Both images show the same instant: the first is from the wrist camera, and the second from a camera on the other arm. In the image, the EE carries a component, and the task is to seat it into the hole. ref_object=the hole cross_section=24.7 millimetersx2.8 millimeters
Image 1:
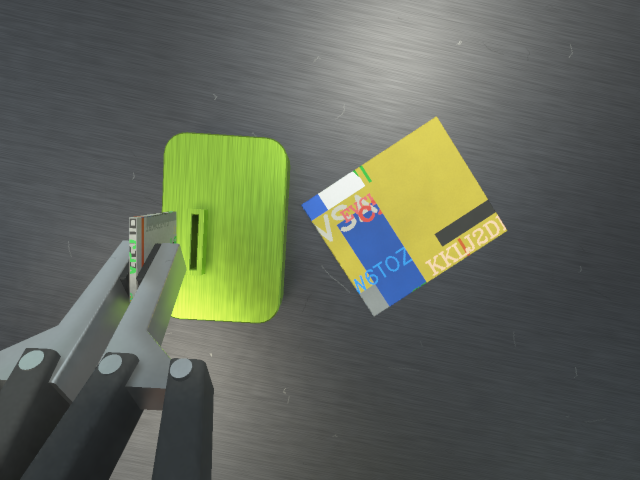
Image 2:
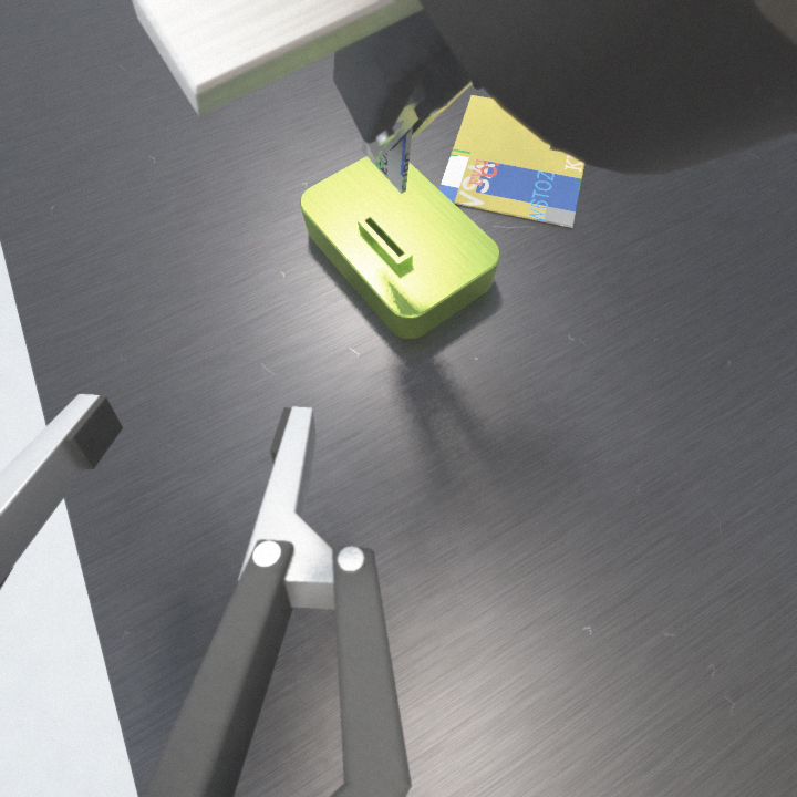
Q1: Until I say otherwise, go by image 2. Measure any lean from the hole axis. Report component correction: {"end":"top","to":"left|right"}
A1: {"end":"top","to":"left"}
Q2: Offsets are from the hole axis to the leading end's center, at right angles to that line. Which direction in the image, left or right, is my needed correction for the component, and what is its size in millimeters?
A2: Left, 1.4 mm
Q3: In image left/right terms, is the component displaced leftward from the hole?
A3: No
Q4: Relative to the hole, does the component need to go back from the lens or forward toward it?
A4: Forward toward the lens, 2.6 mm.
